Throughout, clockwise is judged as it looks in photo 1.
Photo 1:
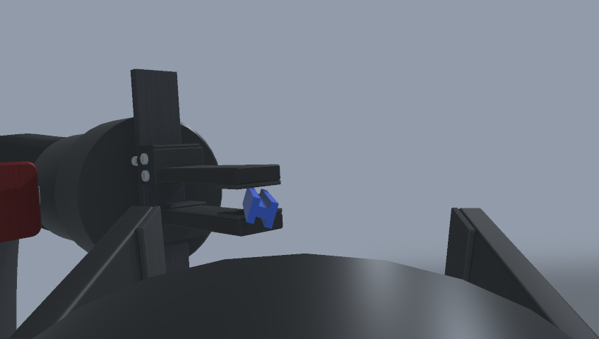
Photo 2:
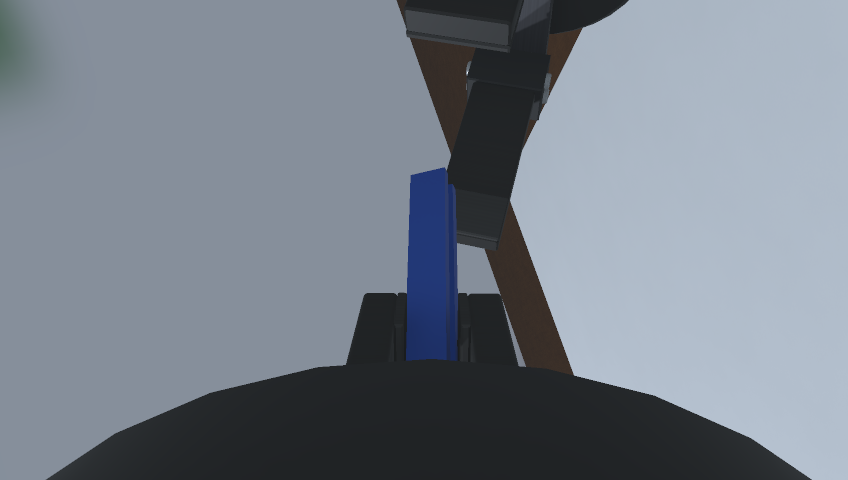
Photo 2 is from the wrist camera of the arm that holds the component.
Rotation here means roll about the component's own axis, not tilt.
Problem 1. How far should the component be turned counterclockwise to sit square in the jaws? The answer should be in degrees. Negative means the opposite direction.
19
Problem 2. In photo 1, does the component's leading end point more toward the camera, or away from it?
Toward
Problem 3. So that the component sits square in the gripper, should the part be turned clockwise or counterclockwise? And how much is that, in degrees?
Counterclockwise, 19°
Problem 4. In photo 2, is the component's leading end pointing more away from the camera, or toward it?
Away
